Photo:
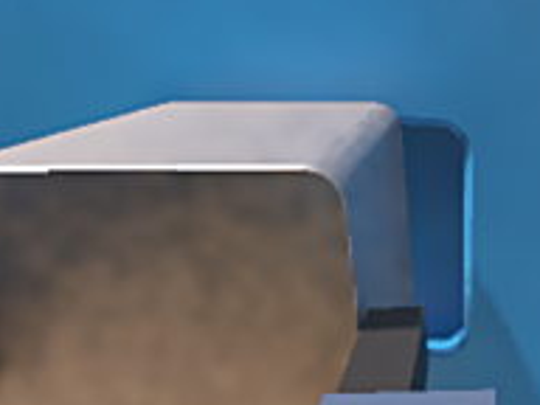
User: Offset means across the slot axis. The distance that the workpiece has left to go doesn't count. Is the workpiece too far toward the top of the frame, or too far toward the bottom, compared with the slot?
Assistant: Too far toward the top

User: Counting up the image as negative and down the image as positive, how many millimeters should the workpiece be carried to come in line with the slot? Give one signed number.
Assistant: +5.7 mm

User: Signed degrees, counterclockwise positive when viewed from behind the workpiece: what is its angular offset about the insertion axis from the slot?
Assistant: +3

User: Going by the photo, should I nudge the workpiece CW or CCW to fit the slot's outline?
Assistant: Nudge it 3° CW.

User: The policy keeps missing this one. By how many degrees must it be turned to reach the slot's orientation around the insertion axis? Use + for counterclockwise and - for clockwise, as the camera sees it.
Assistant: -3°

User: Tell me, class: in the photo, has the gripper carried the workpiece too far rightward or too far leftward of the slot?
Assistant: It has carried it too far leftward.
